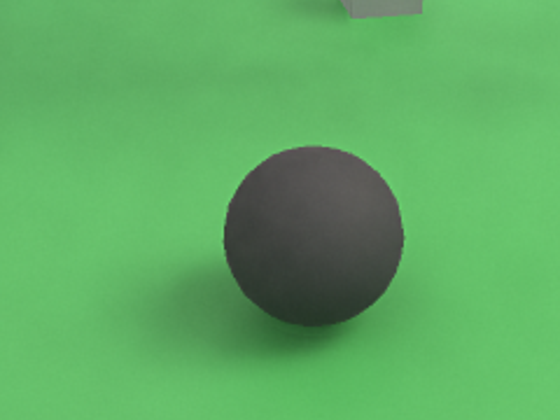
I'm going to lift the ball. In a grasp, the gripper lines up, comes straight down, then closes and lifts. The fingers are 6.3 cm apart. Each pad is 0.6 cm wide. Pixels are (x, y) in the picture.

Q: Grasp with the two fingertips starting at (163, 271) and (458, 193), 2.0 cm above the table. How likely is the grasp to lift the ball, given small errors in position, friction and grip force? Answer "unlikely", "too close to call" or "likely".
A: likely
